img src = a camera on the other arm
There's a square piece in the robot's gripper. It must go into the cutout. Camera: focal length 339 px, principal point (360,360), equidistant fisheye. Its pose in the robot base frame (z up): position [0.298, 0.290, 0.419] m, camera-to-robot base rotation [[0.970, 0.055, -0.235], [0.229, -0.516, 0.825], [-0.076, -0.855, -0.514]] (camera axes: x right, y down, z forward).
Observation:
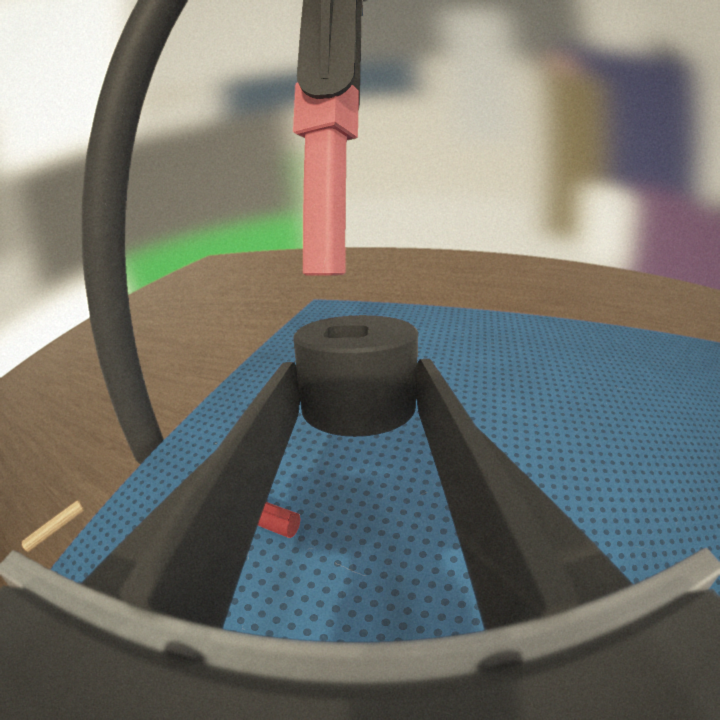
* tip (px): (324,275)
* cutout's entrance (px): (346,331)
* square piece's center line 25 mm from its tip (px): (324,216)
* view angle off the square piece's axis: 89.1 deg
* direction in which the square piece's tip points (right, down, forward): [-0.01, 0.97, 0.26]
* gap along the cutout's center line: 19.8 mm
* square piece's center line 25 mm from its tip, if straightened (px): (321,215)
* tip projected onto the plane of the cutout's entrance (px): (327,320)

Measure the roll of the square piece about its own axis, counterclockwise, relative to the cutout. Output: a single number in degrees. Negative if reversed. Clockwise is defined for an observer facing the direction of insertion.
-22.8

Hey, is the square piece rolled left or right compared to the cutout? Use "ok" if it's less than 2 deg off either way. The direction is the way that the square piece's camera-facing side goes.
left

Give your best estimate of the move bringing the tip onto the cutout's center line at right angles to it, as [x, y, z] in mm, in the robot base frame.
[12.9, -14.5, 2.7]

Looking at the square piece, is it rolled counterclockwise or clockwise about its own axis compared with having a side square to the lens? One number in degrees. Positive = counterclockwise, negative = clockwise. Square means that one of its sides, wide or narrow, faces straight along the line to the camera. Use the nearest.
-32.1

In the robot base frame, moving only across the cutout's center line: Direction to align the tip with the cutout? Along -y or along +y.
-y

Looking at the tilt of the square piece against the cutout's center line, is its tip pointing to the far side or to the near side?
near side

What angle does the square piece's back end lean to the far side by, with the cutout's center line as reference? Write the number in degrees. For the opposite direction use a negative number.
5.5

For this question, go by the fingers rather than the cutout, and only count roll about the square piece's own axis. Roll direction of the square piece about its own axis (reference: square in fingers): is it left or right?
left

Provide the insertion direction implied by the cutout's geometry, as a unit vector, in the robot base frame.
[0.00, -0.18, -0.98]

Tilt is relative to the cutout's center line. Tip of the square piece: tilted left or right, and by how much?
Left by 2.8°

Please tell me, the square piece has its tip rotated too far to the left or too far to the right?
Too far to the left.

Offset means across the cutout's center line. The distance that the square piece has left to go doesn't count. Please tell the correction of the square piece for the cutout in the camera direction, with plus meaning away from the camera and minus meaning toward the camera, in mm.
-18.1 mm

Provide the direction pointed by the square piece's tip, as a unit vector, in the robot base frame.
[-0.02, -0.28, -0.96]

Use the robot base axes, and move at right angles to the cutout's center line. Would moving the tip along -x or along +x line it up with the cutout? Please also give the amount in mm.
12.9 mm +x
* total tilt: 6.2 deg
